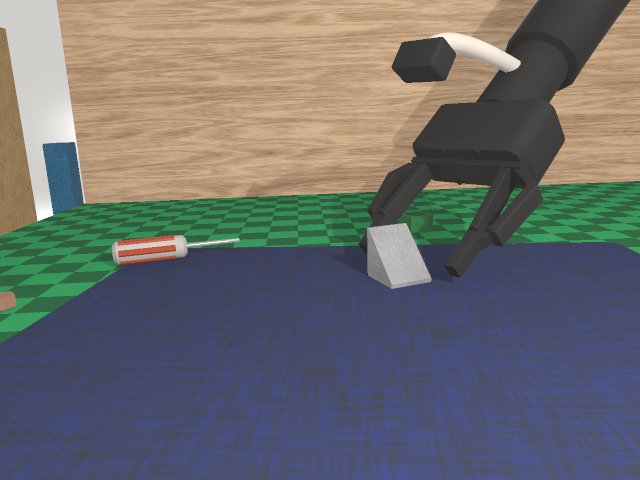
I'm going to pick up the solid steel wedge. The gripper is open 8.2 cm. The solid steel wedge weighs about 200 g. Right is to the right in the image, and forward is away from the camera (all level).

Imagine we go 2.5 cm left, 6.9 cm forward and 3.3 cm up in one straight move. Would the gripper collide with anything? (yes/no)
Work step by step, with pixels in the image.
Path of the gripper's tip: [404, 259] to [364, 204]
Height above the table: 1.1 cm to 4.3 cm
Nothing is in the way.
Answer: no
